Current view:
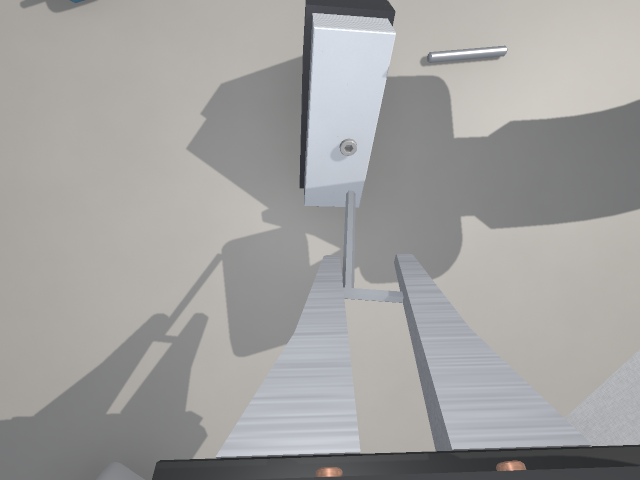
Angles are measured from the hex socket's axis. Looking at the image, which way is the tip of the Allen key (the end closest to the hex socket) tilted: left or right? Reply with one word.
right
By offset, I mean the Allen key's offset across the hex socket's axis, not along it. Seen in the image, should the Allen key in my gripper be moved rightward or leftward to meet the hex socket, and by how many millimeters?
Rightward, 2.3 mm
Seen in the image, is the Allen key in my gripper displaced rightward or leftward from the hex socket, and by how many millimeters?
Leftward, 2.3 mm
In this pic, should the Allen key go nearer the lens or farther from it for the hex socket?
Farther
